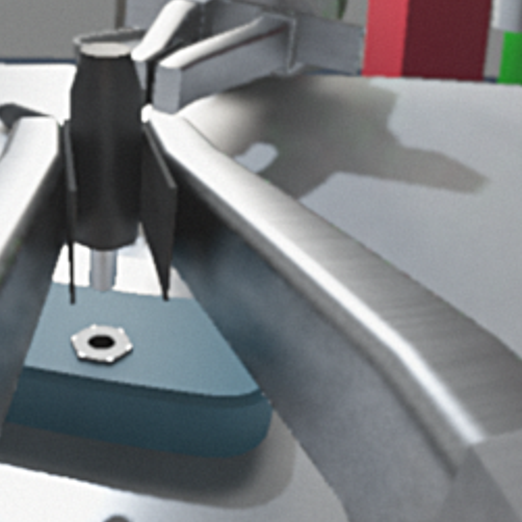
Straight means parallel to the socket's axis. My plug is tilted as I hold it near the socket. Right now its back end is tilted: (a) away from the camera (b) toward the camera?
b
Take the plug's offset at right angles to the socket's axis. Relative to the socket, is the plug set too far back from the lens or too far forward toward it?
Too far forward toward the lens, 2 mm.
